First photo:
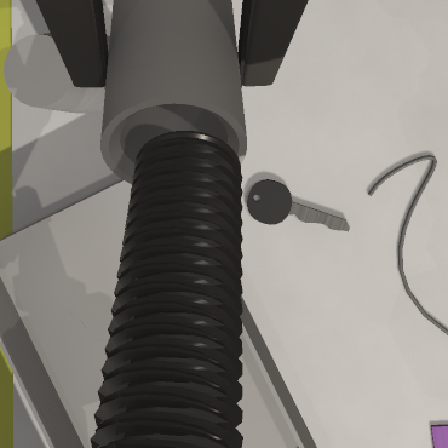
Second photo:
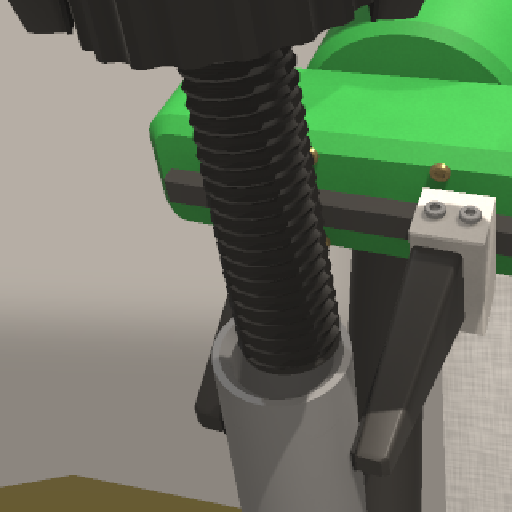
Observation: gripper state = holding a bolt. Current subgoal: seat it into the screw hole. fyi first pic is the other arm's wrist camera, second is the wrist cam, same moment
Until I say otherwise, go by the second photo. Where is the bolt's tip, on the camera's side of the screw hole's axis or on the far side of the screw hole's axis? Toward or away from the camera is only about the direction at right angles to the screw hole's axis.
Camera's side
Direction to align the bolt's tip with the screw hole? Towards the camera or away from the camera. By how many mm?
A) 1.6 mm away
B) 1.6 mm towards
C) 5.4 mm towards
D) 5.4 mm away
A
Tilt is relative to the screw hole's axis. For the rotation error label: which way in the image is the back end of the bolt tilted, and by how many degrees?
Left, 3°
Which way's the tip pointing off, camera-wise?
Toward the camera.
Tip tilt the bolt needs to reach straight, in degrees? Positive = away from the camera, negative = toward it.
+5°
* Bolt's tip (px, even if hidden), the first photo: [188, 165]
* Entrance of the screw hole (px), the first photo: [173, 149]
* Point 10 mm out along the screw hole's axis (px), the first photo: [174, 192]
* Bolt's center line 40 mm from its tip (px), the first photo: [171, 377]
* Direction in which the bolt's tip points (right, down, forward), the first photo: [0.08, -0.69, 0.72]
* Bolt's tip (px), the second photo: [290, 340]
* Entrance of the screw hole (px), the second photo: [281, 349]
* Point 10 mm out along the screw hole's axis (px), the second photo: [275, 311]
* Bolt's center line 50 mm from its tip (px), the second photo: [245, 108]
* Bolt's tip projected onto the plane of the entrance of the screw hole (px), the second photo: [292, 354]
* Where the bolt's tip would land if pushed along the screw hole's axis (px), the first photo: [187, 150]
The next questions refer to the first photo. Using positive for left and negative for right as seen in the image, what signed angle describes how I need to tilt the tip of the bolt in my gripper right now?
5°
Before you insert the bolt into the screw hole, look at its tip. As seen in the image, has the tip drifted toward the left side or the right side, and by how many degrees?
The right side, 5 degrees
